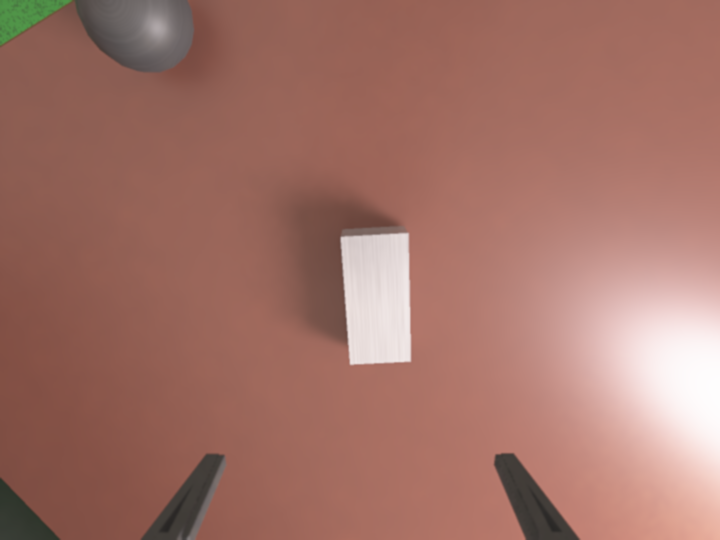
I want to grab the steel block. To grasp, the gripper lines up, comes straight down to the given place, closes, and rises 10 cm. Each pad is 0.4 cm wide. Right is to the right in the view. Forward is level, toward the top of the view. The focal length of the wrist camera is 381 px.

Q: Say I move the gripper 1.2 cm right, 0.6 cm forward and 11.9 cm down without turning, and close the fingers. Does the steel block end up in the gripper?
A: No.

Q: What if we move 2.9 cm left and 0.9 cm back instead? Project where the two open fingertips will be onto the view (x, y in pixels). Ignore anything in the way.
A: (138, 482) and (399, 481)

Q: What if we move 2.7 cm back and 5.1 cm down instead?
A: (269, 419) and (450, 419)

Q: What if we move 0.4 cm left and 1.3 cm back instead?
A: (218, 491) and (477, 491)
